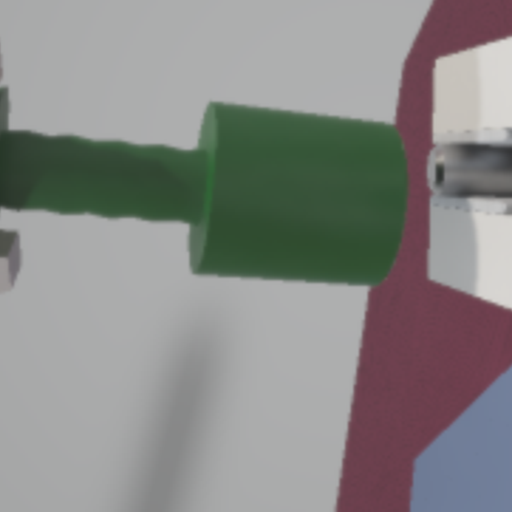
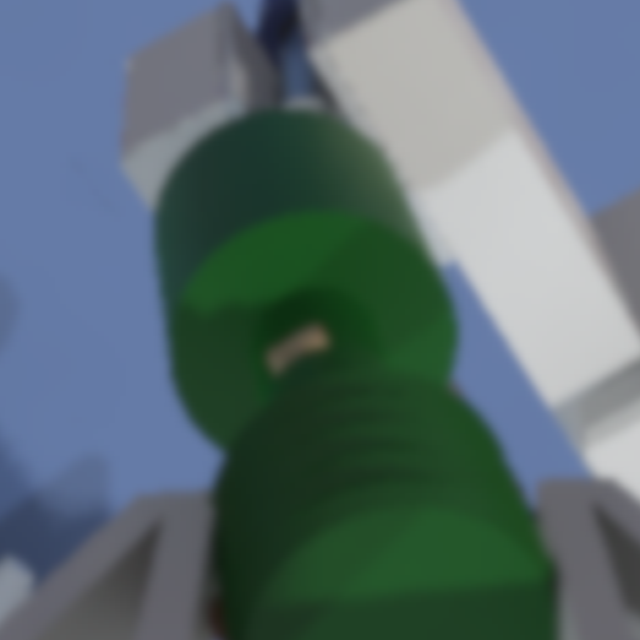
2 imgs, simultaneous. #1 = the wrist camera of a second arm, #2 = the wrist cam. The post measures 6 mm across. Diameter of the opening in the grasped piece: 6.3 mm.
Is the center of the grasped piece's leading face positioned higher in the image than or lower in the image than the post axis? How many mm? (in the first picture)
4 mm lower

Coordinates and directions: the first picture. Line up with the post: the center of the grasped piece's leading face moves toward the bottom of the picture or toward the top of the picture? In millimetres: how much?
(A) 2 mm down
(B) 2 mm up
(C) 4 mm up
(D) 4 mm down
C

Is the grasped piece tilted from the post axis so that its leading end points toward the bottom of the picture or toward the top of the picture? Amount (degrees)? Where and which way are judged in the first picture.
4° down

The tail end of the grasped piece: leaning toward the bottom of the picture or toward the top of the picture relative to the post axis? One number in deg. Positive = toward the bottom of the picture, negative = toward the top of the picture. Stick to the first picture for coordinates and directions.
-4

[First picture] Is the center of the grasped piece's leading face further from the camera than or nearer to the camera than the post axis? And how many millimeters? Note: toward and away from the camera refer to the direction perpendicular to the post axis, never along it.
3 mm nearer

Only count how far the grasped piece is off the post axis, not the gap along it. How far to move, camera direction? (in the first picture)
3 mm away from the camera.

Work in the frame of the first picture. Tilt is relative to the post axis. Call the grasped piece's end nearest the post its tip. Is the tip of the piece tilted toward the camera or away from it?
away

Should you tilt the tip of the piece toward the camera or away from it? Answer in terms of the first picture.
toward
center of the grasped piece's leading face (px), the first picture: (380,204)
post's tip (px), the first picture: (431,169)
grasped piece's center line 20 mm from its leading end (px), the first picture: (196,186)
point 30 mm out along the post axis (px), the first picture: (162,160)
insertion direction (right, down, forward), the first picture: [0.99, 0.03, 0.15]
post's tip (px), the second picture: (308,139)
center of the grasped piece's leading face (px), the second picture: (280,226)
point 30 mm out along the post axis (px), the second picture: (300,267)
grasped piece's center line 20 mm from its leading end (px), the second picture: (316,350)
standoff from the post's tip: 6 mm
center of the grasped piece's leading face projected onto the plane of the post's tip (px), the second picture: (282,201)
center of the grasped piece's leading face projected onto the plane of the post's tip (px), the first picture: (436,205)

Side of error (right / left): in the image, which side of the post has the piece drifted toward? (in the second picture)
Left
